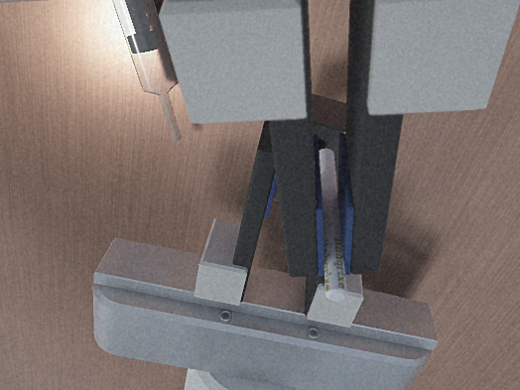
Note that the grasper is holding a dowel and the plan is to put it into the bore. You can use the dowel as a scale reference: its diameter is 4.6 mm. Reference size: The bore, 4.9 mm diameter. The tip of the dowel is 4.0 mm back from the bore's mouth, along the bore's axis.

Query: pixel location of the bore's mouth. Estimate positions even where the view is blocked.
(317, 146)
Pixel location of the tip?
(325, 153)
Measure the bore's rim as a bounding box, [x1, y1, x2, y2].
[309, 139, 326, 154]
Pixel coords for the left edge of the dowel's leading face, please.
(319, 153)
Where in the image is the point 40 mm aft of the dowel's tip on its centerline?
(335, 279)
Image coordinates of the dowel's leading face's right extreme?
(331, 153)
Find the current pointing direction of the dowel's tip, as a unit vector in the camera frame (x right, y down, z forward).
[-0.03, -0.77, 0.64]
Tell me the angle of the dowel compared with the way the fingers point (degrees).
90°
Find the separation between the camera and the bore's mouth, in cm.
13.2 cm
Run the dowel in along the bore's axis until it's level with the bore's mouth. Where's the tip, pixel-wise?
(325, 145)
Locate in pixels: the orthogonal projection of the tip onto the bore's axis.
(317, 154)
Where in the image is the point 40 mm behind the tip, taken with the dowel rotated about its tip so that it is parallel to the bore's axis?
(322, 254)
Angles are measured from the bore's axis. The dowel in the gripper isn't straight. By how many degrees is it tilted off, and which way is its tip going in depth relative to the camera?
12°, tip toward the camera
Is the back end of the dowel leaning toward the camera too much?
No
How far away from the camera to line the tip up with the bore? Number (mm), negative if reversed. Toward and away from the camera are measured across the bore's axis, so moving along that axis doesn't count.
0
